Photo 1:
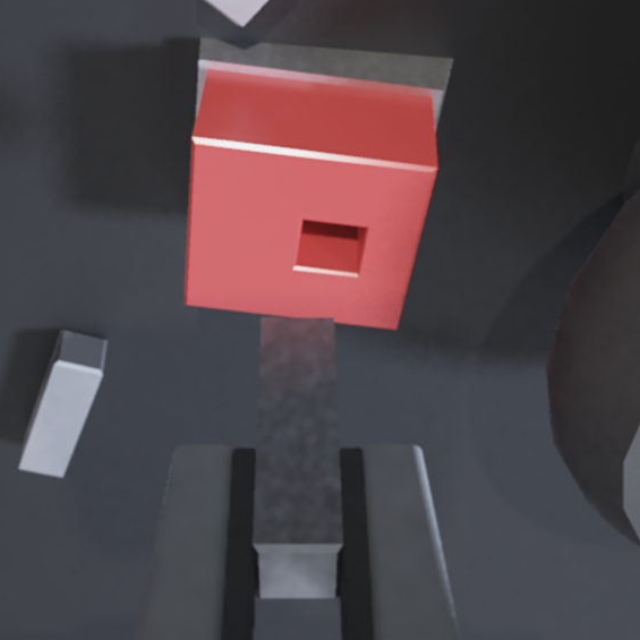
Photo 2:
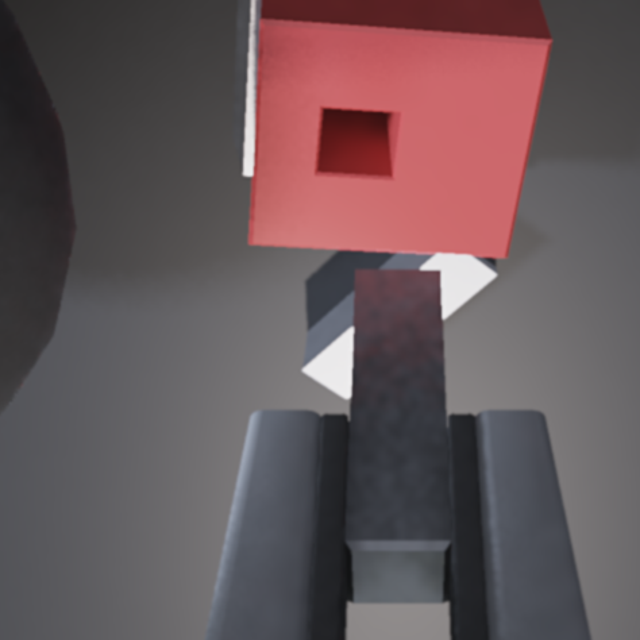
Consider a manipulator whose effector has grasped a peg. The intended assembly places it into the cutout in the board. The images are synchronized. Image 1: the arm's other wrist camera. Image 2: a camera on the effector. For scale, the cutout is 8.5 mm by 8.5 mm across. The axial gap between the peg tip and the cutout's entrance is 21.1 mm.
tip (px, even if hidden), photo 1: (297, 340)
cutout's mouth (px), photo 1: (330, 248)
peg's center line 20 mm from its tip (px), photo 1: (297, 474)
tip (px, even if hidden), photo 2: (398, 296)
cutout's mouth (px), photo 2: (358, 144)
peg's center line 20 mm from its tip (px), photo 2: (398, 457)
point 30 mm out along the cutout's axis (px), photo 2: (369, 325)
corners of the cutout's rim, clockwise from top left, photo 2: (322, 108), (401, 113), (392, 178), (317, 173)
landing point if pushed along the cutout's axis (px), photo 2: (387, 175)
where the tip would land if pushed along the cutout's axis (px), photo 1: (306, 223)
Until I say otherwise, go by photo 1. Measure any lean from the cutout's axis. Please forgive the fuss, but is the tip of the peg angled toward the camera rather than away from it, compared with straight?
No
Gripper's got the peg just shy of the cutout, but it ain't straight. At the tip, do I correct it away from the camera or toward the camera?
Toward
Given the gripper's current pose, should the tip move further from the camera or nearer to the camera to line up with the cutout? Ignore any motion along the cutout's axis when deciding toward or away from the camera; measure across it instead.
further
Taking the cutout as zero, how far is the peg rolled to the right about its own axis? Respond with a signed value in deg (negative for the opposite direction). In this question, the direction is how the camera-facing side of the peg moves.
-6
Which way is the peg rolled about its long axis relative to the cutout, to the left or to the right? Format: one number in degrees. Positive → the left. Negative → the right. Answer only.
6
